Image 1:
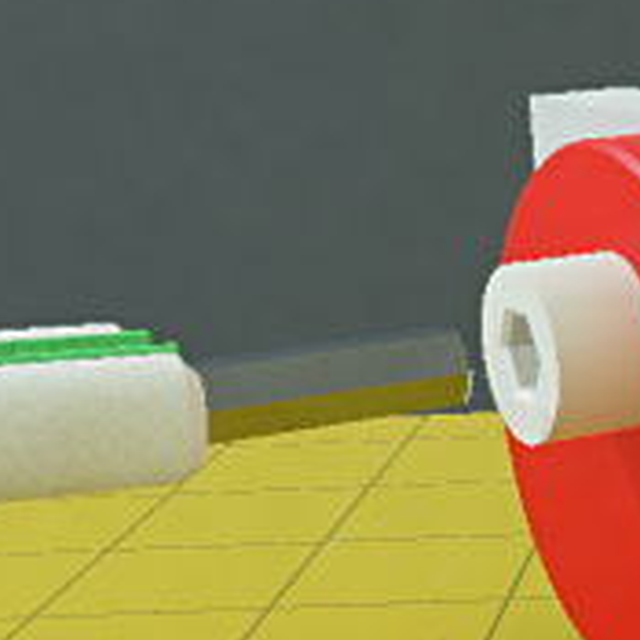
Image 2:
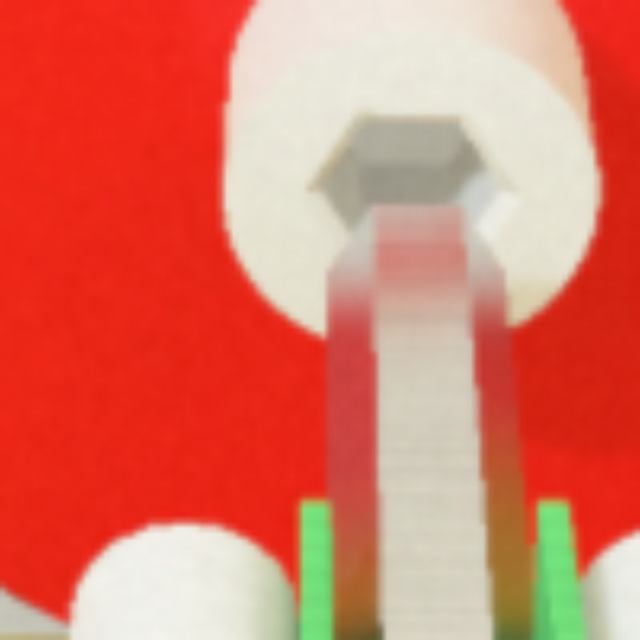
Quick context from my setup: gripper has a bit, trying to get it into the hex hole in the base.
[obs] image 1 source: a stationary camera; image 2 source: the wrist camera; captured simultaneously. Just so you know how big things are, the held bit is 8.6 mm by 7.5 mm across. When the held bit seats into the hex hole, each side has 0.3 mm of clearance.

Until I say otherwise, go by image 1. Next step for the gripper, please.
It's lined up and straight, so push it straight in.
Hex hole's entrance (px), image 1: (519, 355)
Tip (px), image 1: (458, 364)
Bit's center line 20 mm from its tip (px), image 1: (267, 393)
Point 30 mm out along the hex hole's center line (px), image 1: (233, 399)
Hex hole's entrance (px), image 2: (410, 197)
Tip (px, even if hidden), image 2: (416, 266)
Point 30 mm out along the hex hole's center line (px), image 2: (425, 552)
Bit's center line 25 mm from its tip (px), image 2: (429, 574)
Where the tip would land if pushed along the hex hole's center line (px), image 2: (413, 196)
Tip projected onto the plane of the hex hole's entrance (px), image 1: (519, 355)
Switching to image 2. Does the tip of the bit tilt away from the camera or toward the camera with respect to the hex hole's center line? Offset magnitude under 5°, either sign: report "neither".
neither
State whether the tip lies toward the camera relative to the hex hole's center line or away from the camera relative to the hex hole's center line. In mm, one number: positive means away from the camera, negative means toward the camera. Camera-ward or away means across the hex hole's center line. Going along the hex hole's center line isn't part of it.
0.0
